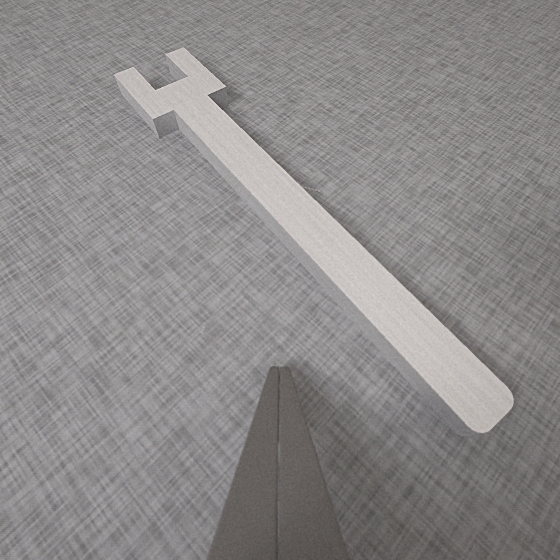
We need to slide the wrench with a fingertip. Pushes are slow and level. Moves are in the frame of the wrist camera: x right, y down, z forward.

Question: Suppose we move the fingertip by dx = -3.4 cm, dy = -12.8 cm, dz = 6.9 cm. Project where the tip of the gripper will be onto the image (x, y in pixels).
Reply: (220, 113)

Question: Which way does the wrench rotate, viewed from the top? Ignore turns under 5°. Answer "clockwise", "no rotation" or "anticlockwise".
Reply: clockwise

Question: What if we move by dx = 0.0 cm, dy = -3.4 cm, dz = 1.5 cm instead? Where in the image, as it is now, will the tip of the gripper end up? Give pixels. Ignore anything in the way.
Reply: (279, 279)

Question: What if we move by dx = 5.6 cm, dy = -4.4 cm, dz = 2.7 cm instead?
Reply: (404, 257)

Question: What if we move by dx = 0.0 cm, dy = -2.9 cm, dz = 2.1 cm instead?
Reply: (279, 292)

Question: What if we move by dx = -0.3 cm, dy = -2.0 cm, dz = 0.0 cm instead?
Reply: (272, 316)

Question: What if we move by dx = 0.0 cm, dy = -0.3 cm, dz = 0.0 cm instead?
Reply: (279, 364)
